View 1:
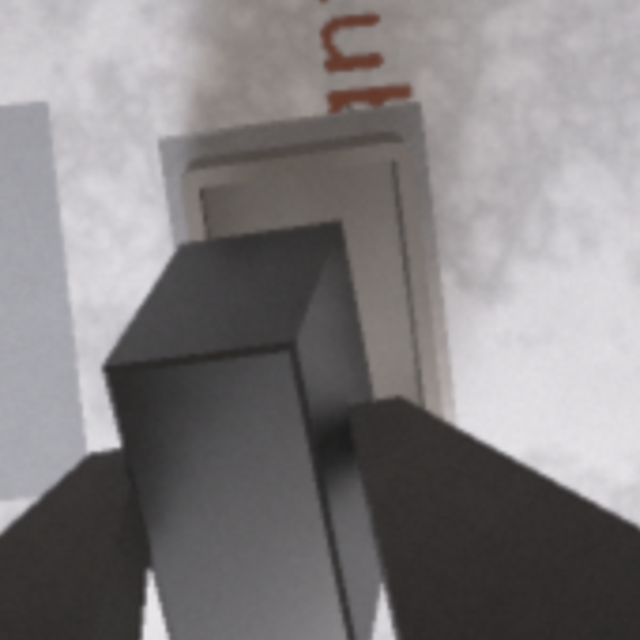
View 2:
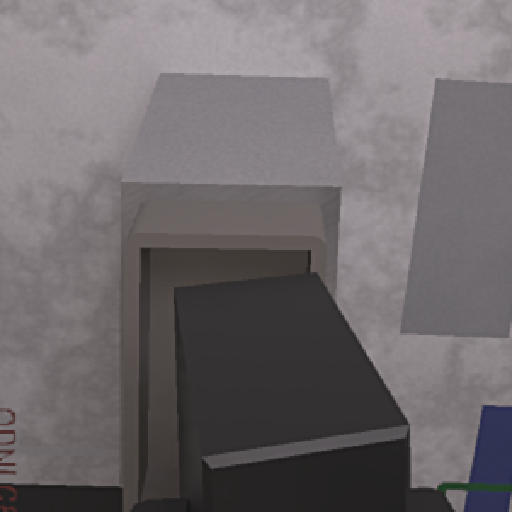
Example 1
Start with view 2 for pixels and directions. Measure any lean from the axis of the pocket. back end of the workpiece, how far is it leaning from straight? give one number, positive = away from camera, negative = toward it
-7°
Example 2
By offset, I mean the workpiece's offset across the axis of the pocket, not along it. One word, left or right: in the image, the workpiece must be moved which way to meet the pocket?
left
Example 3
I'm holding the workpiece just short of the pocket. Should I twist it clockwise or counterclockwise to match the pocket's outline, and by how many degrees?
Clockwise, 3 degrees.
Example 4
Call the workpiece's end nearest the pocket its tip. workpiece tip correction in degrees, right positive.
10
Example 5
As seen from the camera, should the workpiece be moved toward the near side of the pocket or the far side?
far
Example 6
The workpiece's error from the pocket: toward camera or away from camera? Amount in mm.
Toward camera, 2 mm.
